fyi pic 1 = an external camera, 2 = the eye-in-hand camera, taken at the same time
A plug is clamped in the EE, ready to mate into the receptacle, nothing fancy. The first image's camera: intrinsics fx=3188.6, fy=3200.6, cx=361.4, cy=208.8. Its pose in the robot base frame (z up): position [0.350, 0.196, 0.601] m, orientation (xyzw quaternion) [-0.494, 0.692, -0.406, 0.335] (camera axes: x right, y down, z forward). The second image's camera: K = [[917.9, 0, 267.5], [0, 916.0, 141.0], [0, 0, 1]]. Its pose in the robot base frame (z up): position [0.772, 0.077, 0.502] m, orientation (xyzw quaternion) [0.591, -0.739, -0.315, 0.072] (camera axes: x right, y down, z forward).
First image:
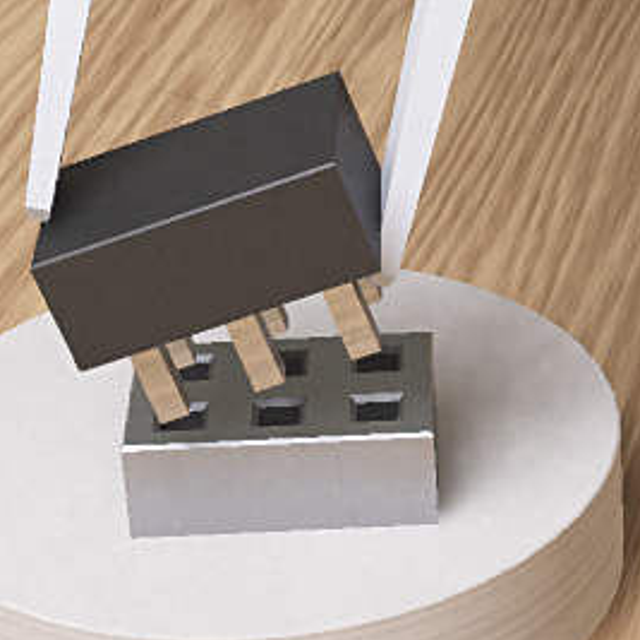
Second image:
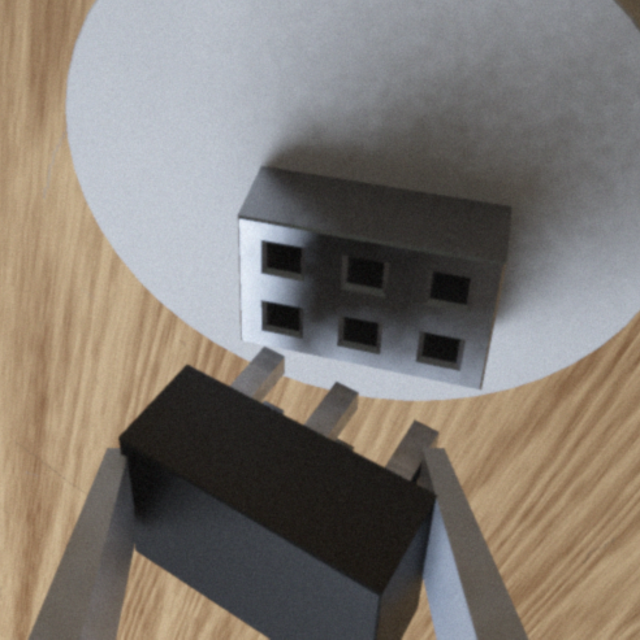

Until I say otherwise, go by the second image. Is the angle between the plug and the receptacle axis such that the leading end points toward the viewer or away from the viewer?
toward
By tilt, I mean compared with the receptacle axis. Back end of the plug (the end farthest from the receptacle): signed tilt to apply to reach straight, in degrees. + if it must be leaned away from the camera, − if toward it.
-2°
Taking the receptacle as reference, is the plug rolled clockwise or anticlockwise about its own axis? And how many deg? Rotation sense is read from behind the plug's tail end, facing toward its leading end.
0°
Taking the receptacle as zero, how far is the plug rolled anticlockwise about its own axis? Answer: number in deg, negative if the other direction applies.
0
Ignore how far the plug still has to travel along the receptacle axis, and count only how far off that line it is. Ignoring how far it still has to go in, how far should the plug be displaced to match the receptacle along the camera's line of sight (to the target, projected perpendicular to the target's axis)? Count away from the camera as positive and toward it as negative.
-12 mm
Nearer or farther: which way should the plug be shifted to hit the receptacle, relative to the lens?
Nearer
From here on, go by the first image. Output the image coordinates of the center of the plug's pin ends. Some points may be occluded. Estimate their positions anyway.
x=272, y=354
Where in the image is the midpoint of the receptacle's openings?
x=280, y=387
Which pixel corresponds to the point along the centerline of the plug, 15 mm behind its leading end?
x=224, y=249
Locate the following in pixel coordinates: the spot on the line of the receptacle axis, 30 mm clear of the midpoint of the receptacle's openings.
x=261, y=168
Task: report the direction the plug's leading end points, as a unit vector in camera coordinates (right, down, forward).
[0.36, 0.83, 0.42]
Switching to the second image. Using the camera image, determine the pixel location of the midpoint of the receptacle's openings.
x=361, y=306
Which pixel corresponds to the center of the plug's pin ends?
x=344, y=422
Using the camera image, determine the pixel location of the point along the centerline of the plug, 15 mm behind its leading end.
x=289, y=501
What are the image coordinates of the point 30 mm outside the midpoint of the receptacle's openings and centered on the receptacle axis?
x=315, y=479
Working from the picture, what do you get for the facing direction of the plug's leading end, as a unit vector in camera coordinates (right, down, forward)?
[0.54, -0.48, 0.69]
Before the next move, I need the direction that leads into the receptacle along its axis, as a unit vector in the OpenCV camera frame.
[0.27, -0.55, 0.79]
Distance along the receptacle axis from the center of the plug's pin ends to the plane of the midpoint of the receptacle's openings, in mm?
11 mm
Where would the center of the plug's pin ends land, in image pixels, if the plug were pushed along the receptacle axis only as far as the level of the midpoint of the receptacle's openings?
x=359, y=363
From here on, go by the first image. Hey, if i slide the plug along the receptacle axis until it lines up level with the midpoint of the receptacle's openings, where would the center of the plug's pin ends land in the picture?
x=279, y=437
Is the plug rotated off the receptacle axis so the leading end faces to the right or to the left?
right
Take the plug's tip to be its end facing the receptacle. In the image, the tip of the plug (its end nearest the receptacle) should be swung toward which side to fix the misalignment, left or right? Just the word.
left
